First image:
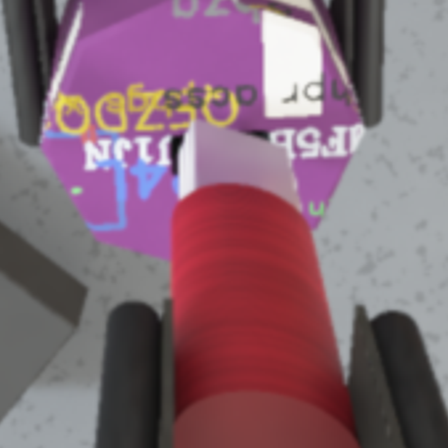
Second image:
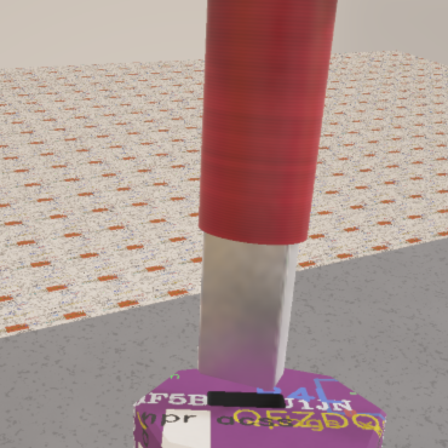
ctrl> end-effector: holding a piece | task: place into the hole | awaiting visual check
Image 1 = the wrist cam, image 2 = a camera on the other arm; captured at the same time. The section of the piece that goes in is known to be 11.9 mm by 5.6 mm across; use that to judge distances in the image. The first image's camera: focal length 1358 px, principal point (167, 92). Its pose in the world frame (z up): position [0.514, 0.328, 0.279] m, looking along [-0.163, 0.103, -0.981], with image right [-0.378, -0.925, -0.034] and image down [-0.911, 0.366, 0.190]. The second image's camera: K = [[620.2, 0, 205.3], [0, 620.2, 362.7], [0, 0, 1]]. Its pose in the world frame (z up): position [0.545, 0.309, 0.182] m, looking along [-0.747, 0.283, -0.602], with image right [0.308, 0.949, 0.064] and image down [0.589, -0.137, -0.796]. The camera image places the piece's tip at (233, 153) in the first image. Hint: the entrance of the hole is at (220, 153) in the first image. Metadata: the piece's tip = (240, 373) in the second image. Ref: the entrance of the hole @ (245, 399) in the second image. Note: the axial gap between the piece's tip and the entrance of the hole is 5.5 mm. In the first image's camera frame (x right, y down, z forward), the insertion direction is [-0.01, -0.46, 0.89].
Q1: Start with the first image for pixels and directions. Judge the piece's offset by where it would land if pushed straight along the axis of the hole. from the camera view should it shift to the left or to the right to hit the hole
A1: to the left

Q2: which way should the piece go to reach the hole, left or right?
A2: left

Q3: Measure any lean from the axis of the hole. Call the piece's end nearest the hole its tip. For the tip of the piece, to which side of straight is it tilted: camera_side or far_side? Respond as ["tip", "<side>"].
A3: ["tip", "far_side"]

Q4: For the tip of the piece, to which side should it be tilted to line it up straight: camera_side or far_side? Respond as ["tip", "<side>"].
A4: ["tip", "camera_side"]

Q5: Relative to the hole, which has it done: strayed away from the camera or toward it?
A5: toward

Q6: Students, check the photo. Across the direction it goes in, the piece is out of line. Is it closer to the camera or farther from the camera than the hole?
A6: Closer

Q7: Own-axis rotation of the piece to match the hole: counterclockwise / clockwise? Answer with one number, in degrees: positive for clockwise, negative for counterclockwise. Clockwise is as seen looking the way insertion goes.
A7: -22

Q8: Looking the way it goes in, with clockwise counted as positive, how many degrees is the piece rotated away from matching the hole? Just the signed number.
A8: +22
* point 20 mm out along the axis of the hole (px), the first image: (229, 247)
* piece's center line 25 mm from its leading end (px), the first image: (244, 247)
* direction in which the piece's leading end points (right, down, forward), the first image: [0.00, -0.33, 0.95]
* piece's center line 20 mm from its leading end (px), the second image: (250, 242)
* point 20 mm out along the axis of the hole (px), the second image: (254, 272)
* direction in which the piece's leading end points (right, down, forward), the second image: [-0.04, 0.87, 0.48]
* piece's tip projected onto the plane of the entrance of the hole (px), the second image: (238, 407)
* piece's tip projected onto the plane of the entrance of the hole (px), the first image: (231, 130)

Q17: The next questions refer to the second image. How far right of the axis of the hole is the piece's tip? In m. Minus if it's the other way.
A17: -0.001

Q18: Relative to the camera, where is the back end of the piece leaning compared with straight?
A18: Toward the camera

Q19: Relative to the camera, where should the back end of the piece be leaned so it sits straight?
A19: Away from the camera
